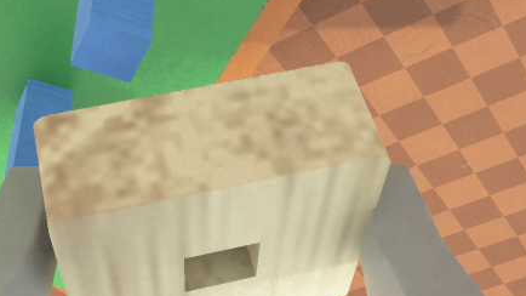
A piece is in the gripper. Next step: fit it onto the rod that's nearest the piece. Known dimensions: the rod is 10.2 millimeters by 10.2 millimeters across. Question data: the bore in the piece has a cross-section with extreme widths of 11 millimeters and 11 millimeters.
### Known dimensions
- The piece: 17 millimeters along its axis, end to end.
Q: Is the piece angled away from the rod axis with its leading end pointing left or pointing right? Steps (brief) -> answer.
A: Leading end at (195, 173)
10 mm back along its center line: (211, 229)
If it were straight, that would be at (196, 226)
The difference has a component of 15.2 px right
At about 6.7 px/mm, that's 15.2 / 6.7 = 2.3 mm
Its tail end leans asin(2.3 / 10) = 13° that way, so its leading end points left
Final answer: Left
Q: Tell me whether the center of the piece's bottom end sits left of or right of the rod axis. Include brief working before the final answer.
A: Leading end at (195, 173), rod at (110, 52)
Gap along the axis ≈ 15.9 mm
Pushed straight on, it lands at (195, 100)
Its miss has a component of 86.3 px right
Scale that way ≈ 6.1 px/mm
Offset = 86.3 / 6.1 = 14.1 mm
Final answer: Right
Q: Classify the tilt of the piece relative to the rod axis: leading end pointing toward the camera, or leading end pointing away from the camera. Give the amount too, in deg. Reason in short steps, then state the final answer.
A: Leading end at (195, 173)
10 mm back along its center line: (211, 229)
If it were straight, that would be at (196, 226)
The difference has a component of 3.9 px away from the camera
At about 3.93 px/mm, that's 3.9 / 3.93 = 1.0 mm
Its tail end leans asin(1.0 / 10) = 6° that way, so its leading end points toward the camera
Final answer: Toward, 6°
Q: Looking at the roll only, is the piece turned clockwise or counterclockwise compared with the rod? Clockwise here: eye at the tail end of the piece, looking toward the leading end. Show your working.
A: Across its leading end, its midline runs from (53, 202) to (331, 146)
Matched to the rod, that would run from (58, 167) to (313, 179)
So it's rolled about 24° counterclockwise
Final answer: Counterclockwise
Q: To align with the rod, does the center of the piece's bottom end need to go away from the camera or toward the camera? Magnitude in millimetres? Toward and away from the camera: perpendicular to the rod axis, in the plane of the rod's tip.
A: Toward, 10.1 mm
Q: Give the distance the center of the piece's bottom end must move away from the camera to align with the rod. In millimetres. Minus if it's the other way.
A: -10.1
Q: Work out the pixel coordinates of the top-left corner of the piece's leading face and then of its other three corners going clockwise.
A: (30, 116), (351, 57), (316, 215), (71, 267)
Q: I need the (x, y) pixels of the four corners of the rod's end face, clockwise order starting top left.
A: (90, 20), (152, 40), (129, 82), (70, 65)
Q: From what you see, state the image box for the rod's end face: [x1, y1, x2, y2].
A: [70, 20, 152, 82]
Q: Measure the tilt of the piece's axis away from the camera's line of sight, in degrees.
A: 59°
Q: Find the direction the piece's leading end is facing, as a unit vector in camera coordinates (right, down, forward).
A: [-0.23, -0.78, 0.58]
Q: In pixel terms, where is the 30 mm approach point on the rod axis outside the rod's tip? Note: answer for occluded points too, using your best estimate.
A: (97, 204)
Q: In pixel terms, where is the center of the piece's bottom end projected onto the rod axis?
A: (103, 127)
